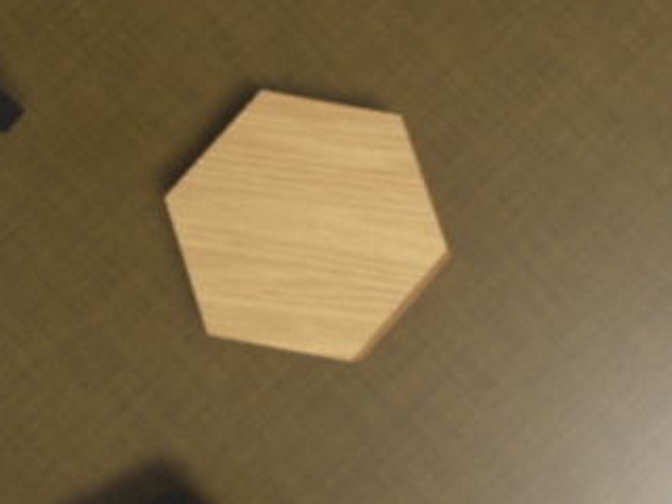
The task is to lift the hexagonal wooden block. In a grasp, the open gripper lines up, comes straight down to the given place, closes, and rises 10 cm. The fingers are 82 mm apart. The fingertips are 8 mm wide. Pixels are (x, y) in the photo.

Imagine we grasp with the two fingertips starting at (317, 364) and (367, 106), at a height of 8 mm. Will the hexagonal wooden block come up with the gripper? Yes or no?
Yes
